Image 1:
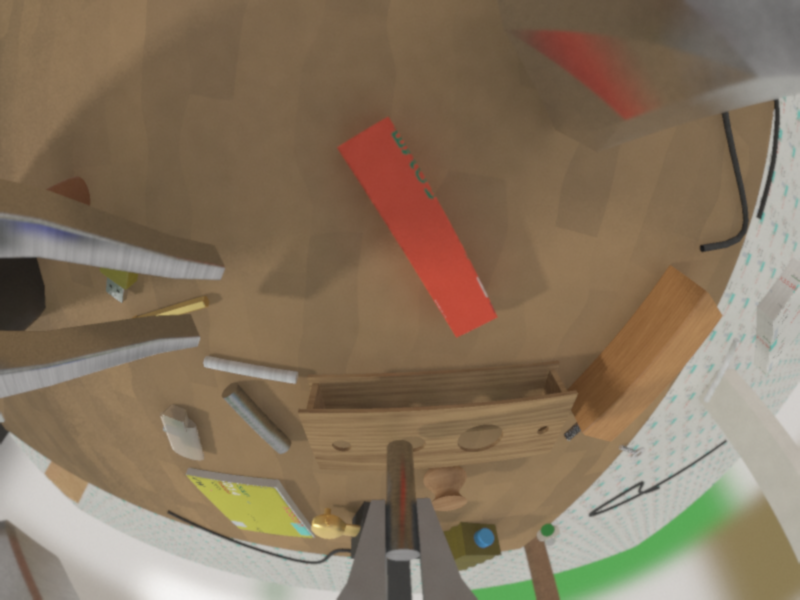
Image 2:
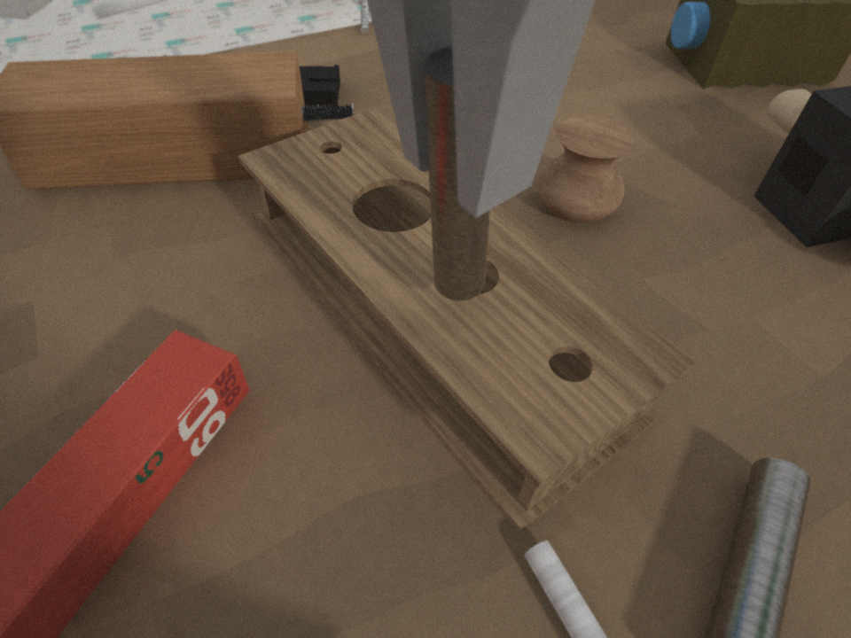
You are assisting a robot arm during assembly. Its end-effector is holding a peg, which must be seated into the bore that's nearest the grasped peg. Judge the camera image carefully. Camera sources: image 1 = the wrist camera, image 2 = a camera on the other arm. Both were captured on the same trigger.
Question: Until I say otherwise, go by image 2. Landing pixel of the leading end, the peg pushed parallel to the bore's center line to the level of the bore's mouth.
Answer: (457, 304)

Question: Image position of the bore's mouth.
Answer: (471, 274)

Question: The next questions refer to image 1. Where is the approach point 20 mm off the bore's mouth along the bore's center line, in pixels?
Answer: (414, 481)

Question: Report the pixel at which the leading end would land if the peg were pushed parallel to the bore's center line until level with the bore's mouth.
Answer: (399, 433)

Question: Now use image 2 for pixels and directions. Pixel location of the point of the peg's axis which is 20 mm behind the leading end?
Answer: (460, 211)

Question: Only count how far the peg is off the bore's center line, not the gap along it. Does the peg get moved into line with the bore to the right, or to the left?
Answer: right

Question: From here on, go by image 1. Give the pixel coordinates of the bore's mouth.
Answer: (411, 444)

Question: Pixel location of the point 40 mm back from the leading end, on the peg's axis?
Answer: (402, 532)

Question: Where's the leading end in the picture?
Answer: (399, 448)

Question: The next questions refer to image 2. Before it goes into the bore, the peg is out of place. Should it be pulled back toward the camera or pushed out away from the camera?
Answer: Pushed out

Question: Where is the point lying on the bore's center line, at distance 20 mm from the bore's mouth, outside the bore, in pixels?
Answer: (480, 207)

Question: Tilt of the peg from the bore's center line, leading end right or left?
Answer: right

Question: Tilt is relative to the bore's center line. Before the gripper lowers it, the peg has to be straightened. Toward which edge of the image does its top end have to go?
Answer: Right

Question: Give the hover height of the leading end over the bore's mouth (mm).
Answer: 7.8 mm

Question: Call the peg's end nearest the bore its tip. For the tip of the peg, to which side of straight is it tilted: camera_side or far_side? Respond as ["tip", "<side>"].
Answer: ["tip", "far_side"]

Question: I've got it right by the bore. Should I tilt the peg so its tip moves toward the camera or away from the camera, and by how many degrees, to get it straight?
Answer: Tip toward the camera, 4°

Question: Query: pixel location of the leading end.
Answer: (459, 280)

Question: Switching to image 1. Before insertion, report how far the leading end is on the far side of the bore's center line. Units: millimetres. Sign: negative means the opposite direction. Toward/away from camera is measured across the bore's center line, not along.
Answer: -8.9

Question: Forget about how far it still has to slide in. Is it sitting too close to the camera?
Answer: Yes

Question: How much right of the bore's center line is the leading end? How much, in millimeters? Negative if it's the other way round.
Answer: -5.3
